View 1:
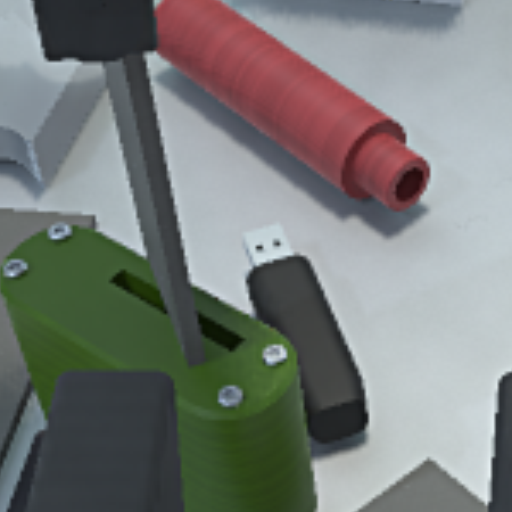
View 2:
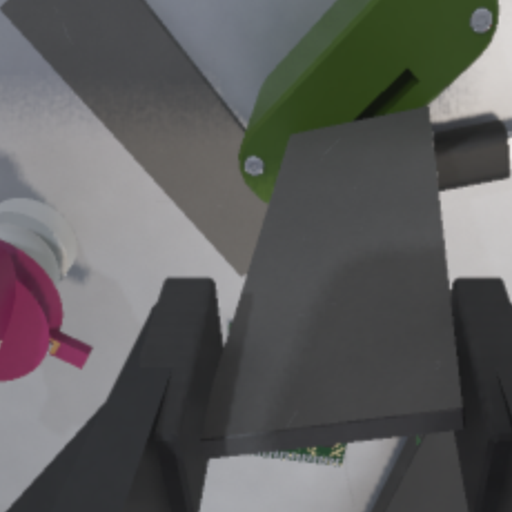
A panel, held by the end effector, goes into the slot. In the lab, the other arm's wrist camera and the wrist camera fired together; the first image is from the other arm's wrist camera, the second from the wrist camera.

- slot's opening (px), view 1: (175, 309)
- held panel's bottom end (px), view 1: (174, 305)
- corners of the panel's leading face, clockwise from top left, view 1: (145, 251), (162, 246), (206, 363), (188, 368)
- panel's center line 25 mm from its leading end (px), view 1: (151, 198)
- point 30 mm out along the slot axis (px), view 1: (144, 173)
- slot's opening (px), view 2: (359, 126)
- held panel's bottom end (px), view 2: (360, 127)
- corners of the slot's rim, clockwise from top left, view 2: (304, 167), (407, 67), (419, 81), (316, 179)
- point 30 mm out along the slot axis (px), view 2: (361, 188)
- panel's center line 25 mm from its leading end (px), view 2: (354, 179)
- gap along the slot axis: 1 mm
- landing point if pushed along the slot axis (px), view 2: (360, 126)
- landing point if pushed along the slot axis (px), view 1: (175, 309)
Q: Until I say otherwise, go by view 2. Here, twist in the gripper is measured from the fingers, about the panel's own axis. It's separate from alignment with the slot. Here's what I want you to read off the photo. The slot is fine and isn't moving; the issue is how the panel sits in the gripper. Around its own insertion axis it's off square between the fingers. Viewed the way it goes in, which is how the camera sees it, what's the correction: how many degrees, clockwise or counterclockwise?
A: 13 degrees clockwise
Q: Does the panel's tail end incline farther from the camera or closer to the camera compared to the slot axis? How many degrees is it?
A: 1° farther
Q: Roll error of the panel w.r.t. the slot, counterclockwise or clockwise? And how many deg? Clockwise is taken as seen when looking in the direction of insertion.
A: 32° clockwise
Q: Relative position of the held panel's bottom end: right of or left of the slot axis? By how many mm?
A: 0 mm
